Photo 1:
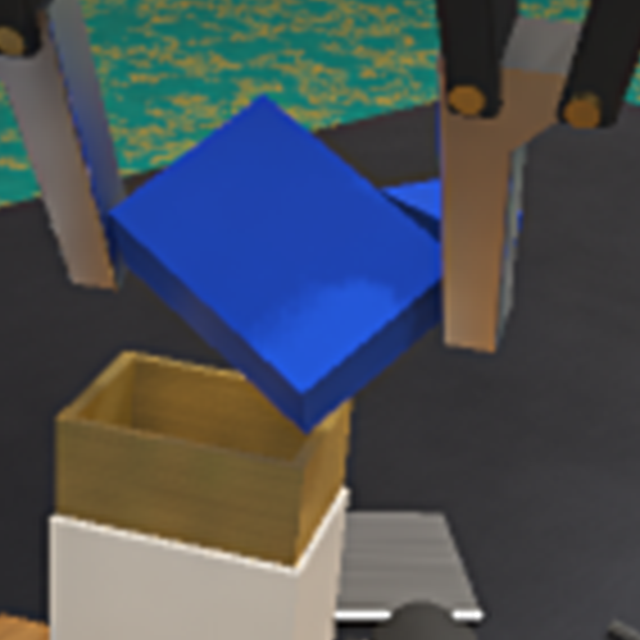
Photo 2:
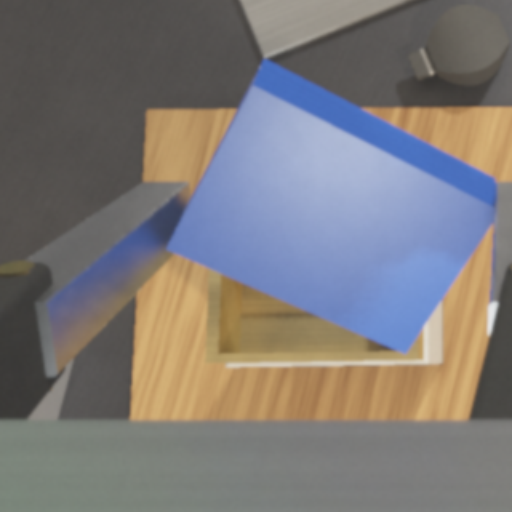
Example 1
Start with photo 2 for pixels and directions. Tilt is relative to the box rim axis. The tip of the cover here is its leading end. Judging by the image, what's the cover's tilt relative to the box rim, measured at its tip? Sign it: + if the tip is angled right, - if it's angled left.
-4°
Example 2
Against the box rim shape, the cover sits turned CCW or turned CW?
CW
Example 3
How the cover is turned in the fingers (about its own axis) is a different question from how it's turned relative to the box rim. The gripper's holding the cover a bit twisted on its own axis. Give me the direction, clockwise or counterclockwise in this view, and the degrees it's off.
Clockwise, 32°
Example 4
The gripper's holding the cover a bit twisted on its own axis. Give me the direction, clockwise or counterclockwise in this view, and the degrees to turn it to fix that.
Counterclockwise, 32°
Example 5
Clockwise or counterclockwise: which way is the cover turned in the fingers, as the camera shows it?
clockwise
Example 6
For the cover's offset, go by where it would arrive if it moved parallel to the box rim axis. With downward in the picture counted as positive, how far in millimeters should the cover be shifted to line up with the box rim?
+15.3 mm
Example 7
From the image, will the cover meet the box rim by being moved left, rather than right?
Yes
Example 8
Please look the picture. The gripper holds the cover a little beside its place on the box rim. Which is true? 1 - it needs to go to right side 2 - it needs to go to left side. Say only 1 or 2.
2
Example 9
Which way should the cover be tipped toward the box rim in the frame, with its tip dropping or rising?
dropping
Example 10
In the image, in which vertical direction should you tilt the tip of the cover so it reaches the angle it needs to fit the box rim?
Down
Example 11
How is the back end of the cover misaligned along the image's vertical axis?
Tilted down
